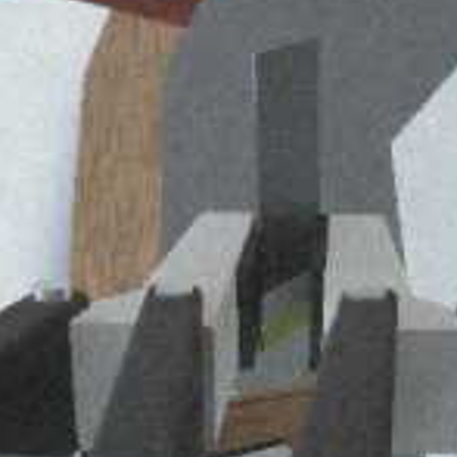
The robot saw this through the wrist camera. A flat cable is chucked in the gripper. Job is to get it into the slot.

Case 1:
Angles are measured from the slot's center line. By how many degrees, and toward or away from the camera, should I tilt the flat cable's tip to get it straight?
4 degrees, toward the camera.

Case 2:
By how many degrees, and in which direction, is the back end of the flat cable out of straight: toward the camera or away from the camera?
4°, toward the camera

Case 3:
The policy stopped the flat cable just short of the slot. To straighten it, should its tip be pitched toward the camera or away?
Its tip should be pitched toward the camera.

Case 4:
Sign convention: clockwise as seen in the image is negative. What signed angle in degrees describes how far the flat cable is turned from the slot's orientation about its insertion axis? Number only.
34

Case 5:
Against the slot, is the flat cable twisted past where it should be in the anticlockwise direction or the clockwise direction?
anticlockwise

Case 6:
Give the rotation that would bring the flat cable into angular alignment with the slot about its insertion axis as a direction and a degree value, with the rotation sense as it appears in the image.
clockwise 34 deg

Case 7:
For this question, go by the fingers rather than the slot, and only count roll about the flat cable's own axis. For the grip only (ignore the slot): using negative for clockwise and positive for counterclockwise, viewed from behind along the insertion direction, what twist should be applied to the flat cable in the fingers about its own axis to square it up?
30°

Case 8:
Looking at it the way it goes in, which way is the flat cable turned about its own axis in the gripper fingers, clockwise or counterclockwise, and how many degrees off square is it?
30° clockwise

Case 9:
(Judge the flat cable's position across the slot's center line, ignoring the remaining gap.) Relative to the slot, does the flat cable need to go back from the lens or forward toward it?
Forward toward the lens, 2 mm.

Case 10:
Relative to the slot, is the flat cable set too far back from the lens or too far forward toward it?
Too far back from the lens, 2 mm.

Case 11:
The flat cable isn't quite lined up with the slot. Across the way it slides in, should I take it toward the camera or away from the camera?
toward

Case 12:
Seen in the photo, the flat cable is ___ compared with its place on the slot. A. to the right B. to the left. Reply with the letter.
A

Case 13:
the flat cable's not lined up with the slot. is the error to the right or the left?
to the right
